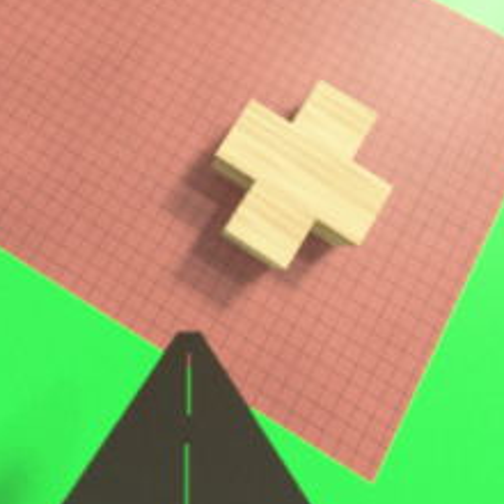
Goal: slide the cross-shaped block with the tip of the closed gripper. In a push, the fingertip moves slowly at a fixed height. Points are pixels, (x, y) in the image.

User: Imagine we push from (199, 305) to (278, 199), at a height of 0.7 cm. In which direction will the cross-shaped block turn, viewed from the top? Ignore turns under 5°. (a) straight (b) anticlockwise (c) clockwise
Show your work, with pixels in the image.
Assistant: In the image, it goes mostly up.
The center of mass is at (295, 176). Projected to the push's height, it's at (291, 179).
The push's line passes through the center of mass.
Pushing up, through the center of mass, slides it with almost no turn.
Answer: a
